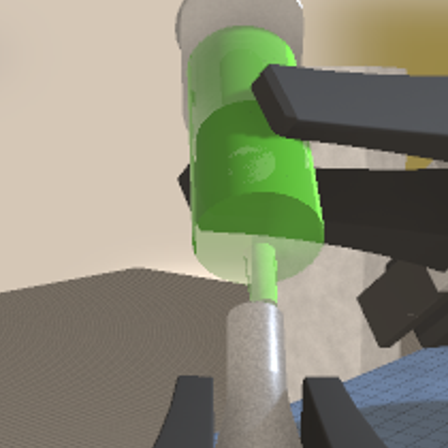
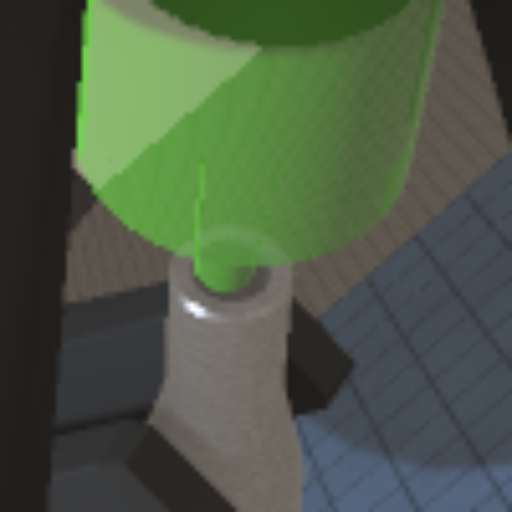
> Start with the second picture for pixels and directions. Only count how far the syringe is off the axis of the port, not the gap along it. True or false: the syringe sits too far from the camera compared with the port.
False
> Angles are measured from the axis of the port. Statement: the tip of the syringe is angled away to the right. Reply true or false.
false
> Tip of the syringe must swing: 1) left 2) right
2
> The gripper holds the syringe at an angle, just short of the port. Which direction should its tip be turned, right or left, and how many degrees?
Right, 3 degrees
